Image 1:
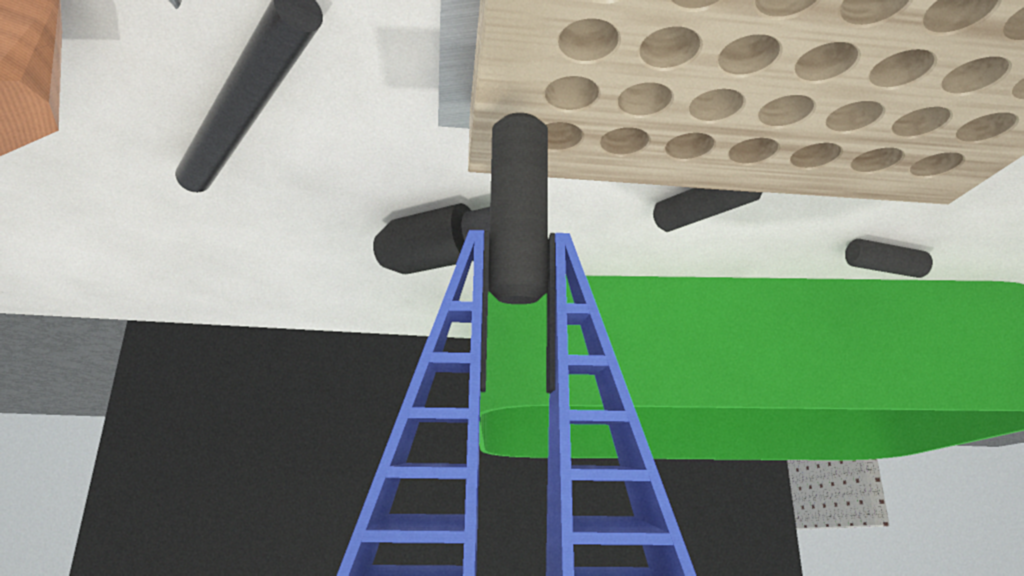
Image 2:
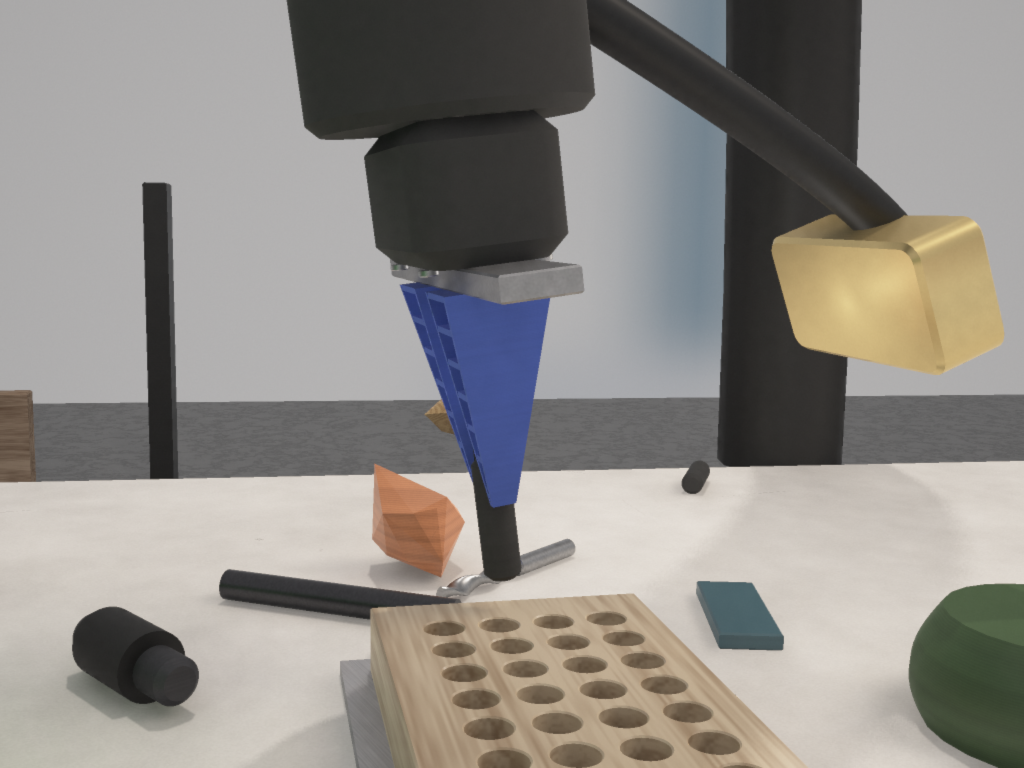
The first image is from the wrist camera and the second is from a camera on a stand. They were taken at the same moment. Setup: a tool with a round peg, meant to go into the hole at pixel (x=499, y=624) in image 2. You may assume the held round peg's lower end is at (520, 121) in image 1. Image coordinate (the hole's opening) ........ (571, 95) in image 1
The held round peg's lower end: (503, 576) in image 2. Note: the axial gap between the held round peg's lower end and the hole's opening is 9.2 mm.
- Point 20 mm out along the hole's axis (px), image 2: (500, 549)
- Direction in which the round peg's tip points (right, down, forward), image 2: [0.11, 0.98, 0.18]
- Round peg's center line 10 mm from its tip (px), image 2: (499, 541)
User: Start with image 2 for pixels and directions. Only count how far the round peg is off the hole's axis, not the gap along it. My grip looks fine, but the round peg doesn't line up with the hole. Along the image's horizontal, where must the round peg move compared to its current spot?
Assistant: To the left of it.
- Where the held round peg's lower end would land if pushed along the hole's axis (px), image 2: (502, 610)
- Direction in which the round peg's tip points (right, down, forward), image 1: [0.01, -0.97, 0.23]
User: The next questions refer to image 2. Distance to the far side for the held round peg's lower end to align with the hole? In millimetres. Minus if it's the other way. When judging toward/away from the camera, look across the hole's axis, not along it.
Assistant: -10.8
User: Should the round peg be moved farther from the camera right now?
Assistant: No
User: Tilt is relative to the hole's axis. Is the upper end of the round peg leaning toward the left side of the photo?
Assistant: Yes
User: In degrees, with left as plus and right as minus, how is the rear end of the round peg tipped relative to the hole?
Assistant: +7°
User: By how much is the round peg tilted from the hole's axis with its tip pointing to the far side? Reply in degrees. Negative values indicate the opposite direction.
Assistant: 2
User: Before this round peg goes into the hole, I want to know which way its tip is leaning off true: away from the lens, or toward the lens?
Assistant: Away from the lens
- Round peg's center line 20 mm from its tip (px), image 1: (518, 227)
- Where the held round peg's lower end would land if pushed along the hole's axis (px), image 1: (520, 79)
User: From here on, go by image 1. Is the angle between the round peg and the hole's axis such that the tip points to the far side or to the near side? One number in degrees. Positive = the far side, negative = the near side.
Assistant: -8
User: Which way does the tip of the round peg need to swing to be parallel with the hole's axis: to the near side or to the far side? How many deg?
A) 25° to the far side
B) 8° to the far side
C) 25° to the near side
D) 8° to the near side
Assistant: B
